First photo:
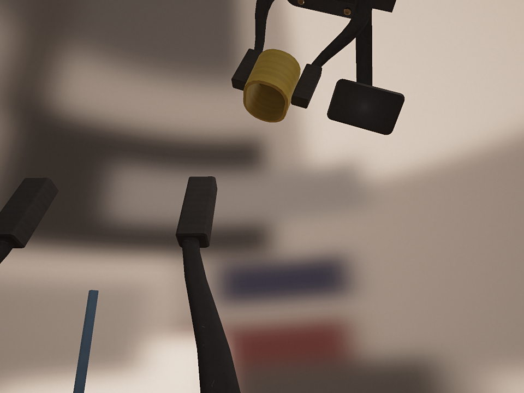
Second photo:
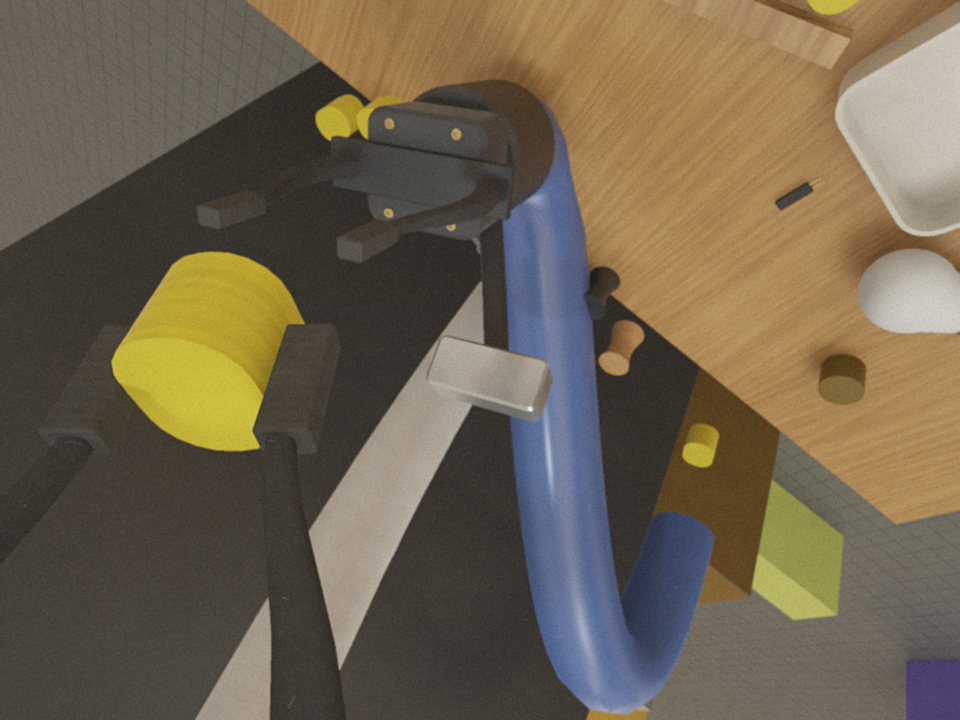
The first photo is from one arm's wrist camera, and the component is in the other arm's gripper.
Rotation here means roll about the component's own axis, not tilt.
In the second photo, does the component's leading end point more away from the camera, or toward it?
away

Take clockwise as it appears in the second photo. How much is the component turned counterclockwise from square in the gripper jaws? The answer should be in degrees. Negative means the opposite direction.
+7

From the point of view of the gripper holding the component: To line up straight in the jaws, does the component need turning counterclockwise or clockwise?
clockwise

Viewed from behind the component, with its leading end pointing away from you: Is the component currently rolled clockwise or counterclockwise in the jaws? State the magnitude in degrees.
7 degrees counterclockwise

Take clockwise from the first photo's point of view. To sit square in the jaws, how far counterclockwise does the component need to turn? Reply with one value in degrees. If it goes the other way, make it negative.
+7
